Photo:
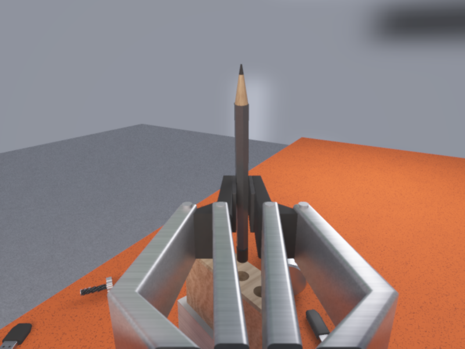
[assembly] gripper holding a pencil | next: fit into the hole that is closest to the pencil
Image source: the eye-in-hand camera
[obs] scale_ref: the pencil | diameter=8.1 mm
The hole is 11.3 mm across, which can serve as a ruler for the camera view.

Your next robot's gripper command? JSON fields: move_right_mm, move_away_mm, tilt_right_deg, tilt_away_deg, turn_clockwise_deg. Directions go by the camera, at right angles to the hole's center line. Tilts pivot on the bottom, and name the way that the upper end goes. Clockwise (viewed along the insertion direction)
{"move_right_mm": -0.2, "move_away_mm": 3.2, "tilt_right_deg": 2, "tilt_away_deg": 12, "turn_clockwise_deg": 0}
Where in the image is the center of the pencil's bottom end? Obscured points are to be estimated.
(242, 259)
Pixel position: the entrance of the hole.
(241, 275)
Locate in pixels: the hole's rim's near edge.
(241, 281)
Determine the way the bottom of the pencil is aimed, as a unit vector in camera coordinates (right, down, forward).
[0.02, 0.86, 0.51]
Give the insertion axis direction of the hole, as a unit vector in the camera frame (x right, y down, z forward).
[-0.02, 0.94, 0.34]
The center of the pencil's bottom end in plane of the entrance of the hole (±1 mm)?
no
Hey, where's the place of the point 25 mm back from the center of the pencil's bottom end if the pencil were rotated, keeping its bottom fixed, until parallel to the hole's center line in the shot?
(243, 227)
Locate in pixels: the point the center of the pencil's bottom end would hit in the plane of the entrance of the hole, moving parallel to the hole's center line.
(241, 278)
